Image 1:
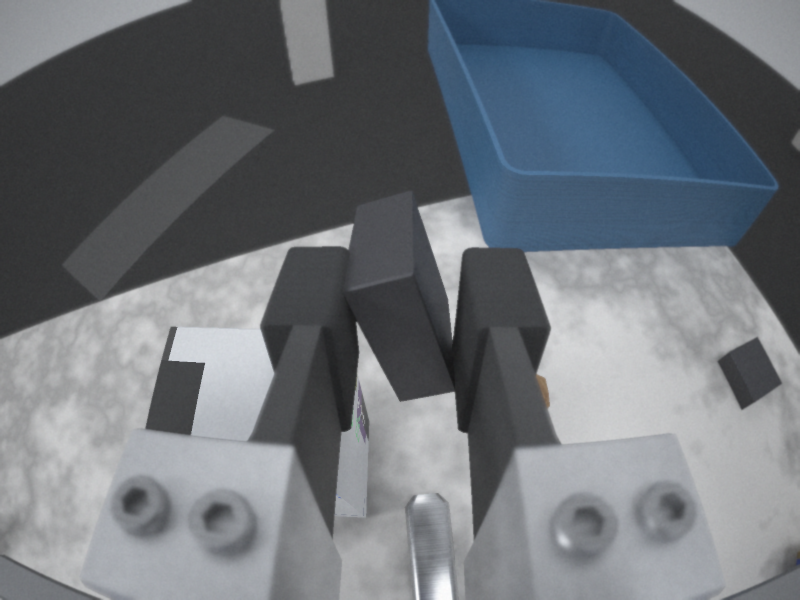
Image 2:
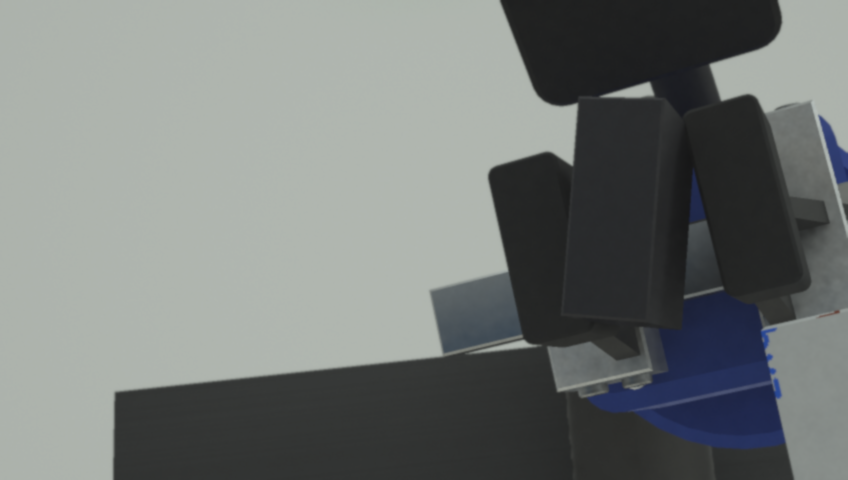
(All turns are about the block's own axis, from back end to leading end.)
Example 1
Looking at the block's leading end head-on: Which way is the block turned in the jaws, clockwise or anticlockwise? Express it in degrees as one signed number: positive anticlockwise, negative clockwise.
-18
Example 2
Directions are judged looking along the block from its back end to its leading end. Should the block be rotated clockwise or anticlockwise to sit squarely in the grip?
Clockwise
